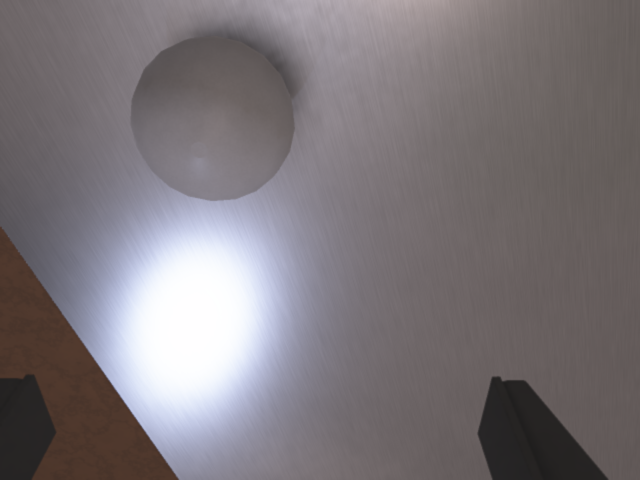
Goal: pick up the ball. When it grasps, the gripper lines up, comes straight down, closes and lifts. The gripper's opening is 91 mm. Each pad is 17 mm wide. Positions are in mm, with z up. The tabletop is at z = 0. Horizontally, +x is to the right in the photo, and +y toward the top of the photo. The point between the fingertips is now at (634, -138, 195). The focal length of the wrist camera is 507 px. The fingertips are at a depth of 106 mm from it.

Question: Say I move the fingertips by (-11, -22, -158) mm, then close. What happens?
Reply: A finger hits the ball on the way in.
